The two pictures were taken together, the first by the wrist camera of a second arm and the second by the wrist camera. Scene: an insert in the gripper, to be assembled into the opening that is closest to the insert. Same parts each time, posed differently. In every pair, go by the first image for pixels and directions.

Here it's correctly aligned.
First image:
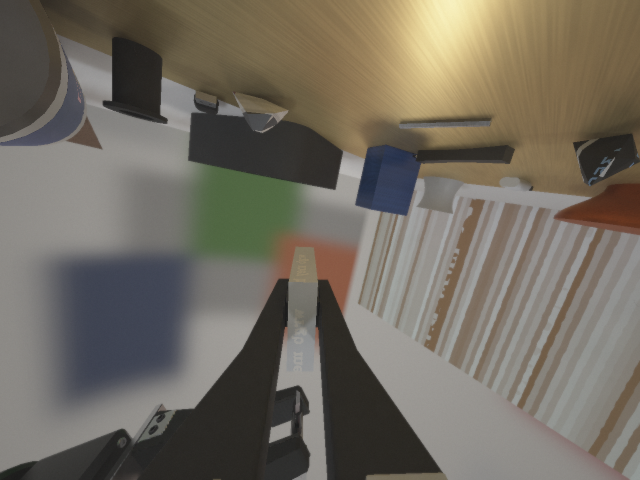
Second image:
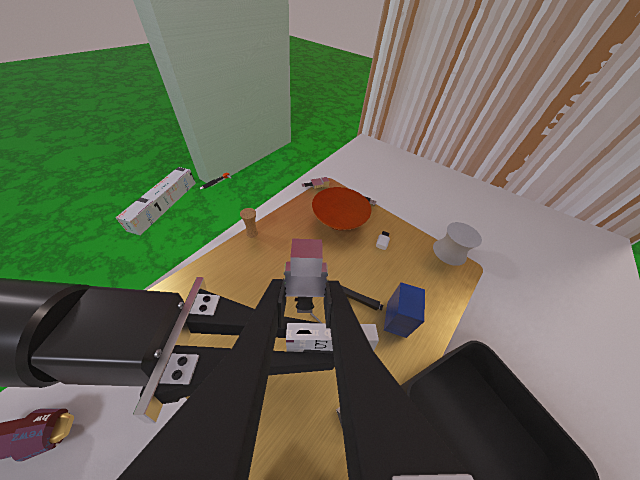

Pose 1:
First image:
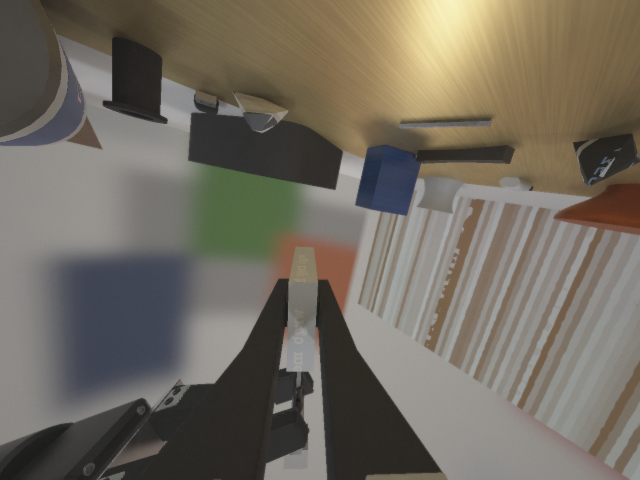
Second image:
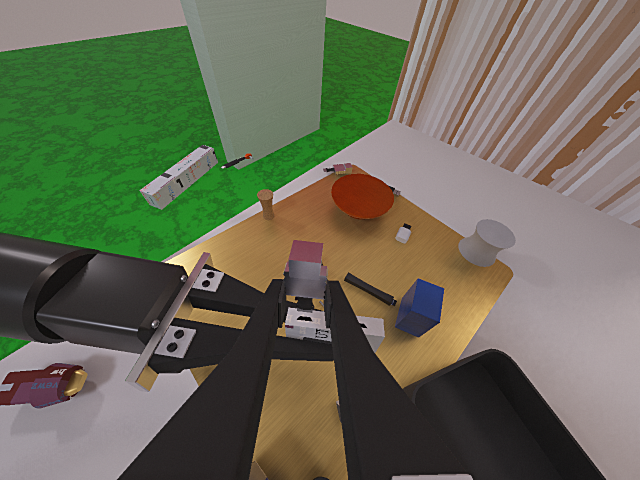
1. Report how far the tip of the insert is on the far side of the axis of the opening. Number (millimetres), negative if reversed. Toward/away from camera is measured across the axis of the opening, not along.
0
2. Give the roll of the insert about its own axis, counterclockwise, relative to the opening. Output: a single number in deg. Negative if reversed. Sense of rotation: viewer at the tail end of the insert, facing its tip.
0
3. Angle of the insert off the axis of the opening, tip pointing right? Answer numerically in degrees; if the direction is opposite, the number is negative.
0
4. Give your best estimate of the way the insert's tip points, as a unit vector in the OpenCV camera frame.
[0.05, -0.98, -0.21]

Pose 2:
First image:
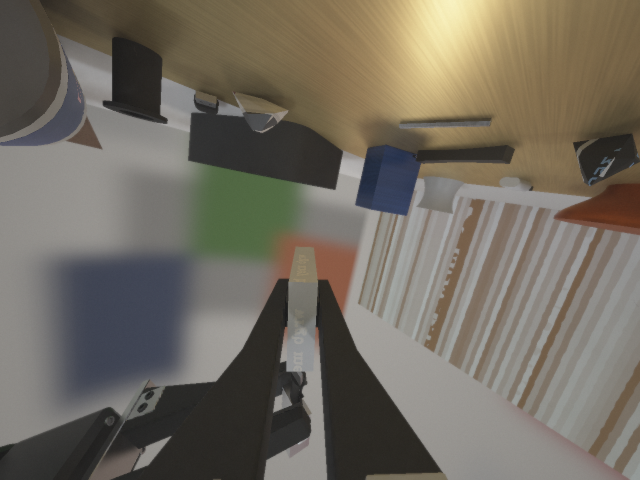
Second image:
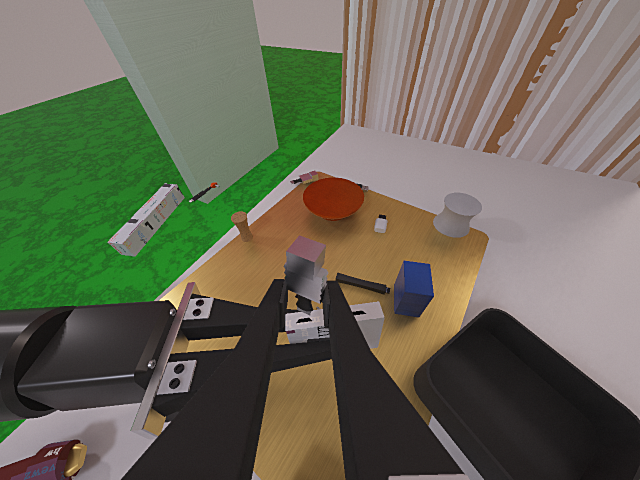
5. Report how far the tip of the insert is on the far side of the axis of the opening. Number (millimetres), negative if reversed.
1
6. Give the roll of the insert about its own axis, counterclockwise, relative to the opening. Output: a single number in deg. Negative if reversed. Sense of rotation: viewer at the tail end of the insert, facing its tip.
-31
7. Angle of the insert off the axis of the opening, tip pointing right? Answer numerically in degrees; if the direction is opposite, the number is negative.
1
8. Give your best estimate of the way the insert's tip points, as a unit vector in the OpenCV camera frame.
[0.08, -0.94, -0.33]
